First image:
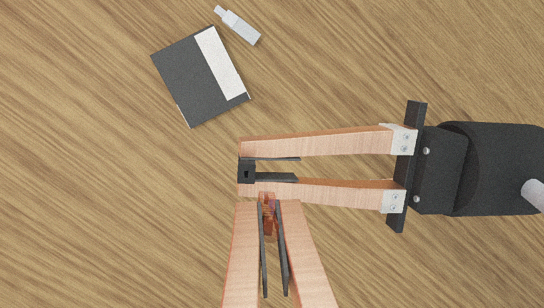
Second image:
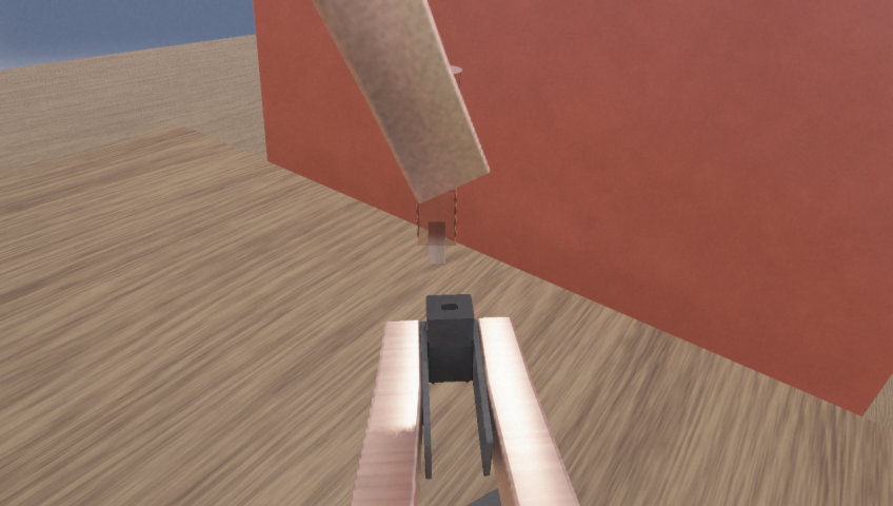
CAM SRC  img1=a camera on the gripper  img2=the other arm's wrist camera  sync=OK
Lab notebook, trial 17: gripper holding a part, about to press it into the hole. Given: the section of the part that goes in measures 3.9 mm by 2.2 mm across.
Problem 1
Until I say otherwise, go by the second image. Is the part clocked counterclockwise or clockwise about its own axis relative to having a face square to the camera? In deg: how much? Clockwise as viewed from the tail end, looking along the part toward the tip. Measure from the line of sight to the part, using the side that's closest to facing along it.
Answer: Hard to tell from this view: somewhere between 24° clockwise and 4° counterclockwise. A closer look or another angle would help.
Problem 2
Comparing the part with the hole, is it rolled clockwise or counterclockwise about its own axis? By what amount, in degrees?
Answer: Can't tell exactly from this view: somewhere between 6° clockwise and 22° counterclockwise. A closer look or another angle would help.
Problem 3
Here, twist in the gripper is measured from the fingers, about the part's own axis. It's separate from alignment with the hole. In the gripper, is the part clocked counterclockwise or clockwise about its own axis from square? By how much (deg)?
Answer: Unclear from this view: somewhere between 16° clockwise and 12° counterclockwise. A closer look or another angle would help.
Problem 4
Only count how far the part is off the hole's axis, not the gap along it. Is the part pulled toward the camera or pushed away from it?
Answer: pulled
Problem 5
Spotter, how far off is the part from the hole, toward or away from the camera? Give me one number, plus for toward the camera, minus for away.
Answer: +10.4 mm
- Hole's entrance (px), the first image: (246, 174)
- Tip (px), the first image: (265, 193)
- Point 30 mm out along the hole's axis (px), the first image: (246, 193)
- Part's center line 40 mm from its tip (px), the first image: (270, 229)
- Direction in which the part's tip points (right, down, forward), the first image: [-0.08, -0.27, 0.96]
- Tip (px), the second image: (436, 261)
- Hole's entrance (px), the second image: (449, 306)
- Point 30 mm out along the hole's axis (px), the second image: (449, 205)
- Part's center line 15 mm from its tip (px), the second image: (436, 202)
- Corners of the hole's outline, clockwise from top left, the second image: (440, 303), (457, 303), (458, 309), (441, 309)
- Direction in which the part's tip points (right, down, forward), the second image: [0.00, 0.85, 0.52]
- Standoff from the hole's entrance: 20.9 mm
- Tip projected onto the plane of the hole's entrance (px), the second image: (437, 331)
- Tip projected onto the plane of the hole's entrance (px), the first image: (263, 180)
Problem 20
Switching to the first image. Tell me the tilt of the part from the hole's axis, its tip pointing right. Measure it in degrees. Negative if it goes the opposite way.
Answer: 0
